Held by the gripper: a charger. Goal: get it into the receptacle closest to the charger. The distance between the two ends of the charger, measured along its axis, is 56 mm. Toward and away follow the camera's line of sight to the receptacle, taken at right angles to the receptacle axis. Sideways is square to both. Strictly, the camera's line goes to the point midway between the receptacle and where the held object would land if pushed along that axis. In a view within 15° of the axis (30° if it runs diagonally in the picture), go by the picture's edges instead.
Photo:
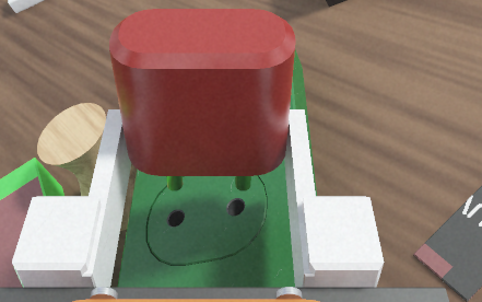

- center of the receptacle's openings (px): (205, 212)
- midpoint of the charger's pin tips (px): (209, 185)
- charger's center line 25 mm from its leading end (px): (206, 125)
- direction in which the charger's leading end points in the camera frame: [0.00, 0.79, 0.62]
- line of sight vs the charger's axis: 36°
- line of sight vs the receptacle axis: 38°
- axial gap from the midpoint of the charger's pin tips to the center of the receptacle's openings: 13 mm
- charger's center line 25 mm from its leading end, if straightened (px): (174, 131)
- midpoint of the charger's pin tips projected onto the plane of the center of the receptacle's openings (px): (224, 209)
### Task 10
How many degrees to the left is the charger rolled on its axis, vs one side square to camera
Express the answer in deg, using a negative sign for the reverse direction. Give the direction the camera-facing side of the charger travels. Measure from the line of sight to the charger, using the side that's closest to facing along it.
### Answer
4
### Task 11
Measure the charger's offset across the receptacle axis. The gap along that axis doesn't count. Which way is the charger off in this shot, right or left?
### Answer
It's off to the right.
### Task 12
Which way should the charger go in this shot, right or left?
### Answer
It should go left.
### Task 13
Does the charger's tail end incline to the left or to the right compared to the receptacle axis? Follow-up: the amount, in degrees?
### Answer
17° right
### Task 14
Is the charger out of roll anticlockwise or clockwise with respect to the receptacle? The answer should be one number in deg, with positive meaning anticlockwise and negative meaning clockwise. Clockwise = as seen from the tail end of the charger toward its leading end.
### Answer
1
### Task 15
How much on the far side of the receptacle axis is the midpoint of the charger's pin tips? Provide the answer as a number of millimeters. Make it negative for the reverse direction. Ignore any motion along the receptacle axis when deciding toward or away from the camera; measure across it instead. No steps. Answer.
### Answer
-3
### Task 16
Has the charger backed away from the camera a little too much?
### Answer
No
